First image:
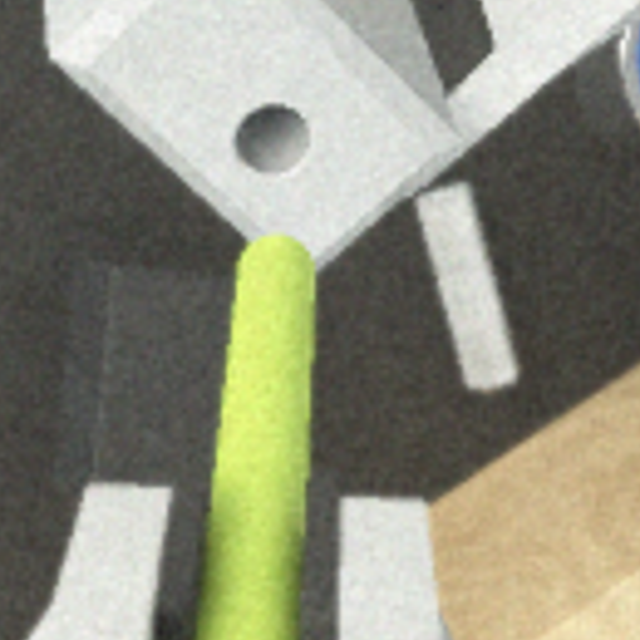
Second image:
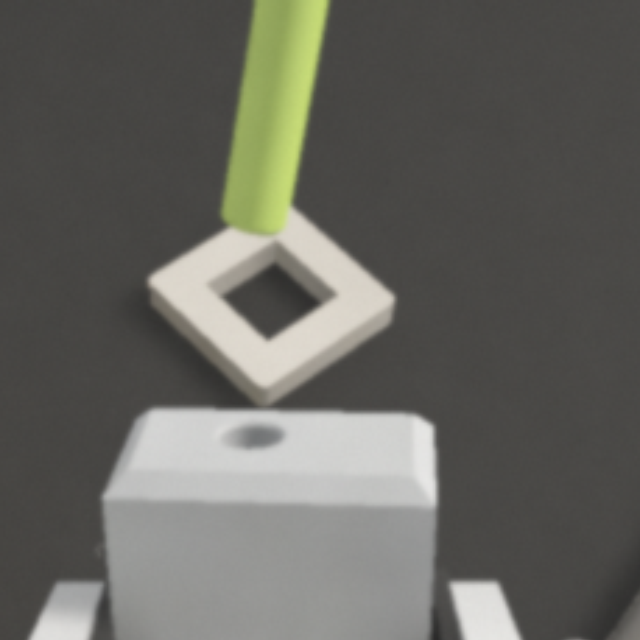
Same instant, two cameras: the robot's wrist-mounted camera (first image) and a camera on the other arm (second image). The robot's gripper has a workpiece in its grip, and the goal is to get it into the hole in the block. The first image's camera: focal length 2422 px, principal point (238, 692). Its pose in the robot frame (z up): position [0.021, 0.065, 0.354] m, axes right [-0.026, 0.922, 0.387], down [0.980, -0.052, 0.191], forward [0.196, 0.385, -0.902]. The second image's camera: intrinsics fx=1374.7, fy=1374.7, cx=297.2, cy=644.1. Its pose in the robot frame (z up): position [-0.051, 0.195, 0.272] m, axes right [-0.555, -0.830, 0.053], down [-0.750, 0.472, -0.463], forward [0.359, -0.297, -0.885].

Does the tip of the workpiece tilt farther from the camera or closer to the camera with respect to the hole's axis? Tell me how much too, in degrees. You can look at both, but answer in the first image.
Farther, 9°

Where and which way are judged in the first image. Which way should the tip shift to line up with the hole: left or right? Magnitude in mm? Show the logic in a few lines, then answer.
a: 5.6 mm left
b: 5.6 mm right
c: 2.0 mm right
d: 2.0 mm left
Tip at (277, 267), hole at (273, 142)
Gap along the axis ≈ 19.6 mm
Pushed straight in, it lands at (252, 155)
Its miss has a component of 23.4 px left
Scale that way ≈ 11.88 px/mm
Offset = 23.4 / 11.88 = 2.0 mm
Answer: c

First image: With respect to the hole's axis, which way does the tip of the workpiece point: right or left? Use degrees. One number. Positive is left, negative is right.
-6
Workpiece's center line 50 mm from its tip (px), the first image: (253, 565)
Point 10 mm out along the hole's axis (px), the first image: (286, 197)
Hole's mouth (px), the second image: (250, 434)
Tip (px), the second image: (252, 227)
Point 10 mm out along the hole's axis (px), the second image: (248, 336)
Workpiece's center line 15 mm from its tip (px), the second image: (282, 55)
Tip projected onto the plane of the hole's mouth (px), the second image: (256, 426)

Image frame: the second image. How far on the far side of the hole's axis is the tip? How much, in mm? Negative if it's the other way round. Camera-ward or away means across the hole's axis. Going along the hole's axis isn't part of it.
2.0

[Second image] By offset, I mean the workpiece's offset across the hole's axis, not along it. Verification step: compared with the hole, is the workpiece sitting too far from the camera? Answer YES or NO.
YES
